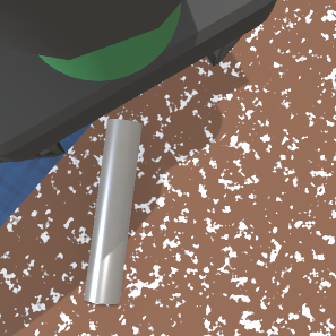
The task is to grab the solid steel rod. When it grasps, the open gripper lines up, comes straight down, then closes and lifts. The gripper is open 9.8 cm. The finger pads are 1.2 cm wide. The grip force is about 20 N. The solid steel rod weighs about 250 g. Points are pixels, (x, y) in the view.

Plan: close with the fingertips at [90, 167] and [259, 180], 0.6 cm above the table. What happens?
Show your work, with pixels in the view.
Way in: clear.
The fingers overlap it by 1.4 cm from their tips.
Width at the pads: 2.3 cm
Once gripped, the pads press on it head-on.
Weight: about 250 g
Center of mass: [113, 210], 2.4 cm horizontally from the middle of where it's gripped
The pads can hold that.
Answer: It's held firmly, and lifts cleanly.
